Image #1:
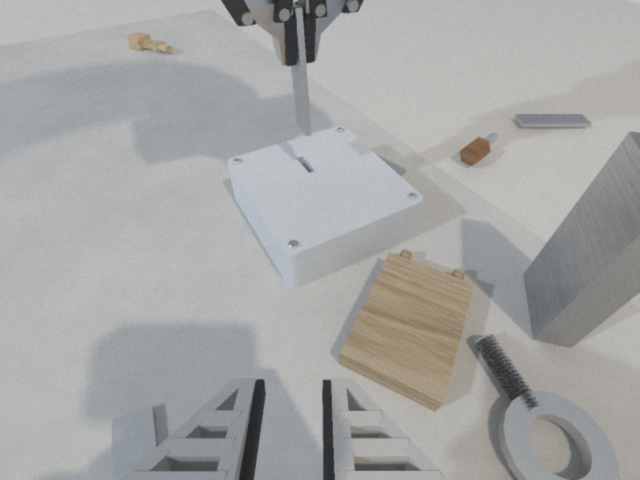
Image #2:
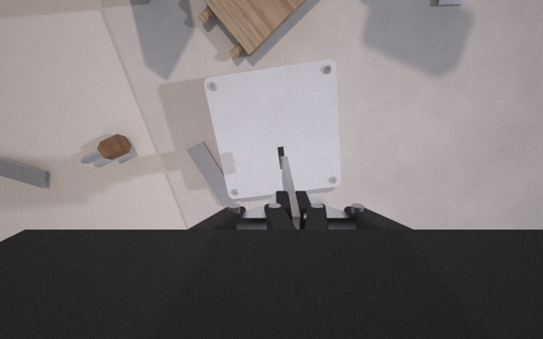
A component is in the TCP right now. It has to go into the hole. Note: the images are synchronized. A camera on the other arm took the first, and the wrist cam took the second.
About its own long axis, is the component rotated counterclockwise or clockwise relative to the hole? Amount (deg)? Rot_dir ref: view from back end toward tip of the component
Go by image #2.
8 degrees clockwise
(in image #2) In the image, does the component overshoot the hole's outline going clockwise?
Yes.
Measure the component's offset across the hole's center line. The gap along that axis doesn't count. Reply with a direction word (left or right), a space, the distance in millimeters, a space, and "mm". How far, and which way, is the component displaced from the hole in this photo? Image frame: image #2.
right 1.1 mm
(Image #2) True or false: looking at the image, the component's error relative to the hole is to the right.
True
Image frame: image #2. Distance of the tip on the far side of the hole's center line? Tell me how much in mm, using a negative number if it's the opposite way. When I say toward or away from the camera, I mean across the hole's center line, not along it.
-1.4
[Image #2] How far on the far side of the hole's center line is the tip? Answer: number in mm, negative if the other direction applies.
-1.4
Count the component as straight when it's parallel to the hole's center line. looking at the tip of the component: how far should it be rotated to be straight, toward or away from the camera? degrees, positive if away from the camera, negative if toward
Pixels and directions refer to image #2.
+6°
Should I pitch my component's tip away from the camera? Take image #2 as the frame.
Yes.
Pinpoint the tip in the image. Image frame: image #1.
x=304, y=130
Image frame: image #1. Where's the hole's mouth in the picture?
x=305, y=164
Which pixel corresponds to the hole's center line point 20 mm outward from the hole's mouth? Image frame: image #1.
x=304, y=134
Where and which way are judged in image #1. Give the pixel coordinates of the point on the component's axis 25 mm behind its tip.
x=299, y=82
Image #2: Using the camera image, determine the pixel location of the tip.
x=284, y=167
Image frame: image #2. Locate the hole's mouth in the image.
x=281, y=158
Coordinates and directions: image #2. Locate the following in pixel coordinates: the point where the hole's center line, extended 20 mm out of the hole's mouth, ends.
x=282, y=168
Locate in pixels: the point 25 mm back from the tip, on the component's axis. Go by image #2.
x=288, y=189
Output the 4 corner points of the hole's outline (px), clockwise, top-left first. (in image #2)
x=277, y=147, x=283, y=146, x=286, y=168, x=280, y=169
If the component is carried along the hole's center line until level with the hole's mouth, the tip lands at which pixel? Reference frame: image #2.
x=283, y=156
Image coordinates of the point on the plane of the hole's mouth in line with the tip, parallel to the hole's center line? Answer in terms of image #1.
x=305, y=165
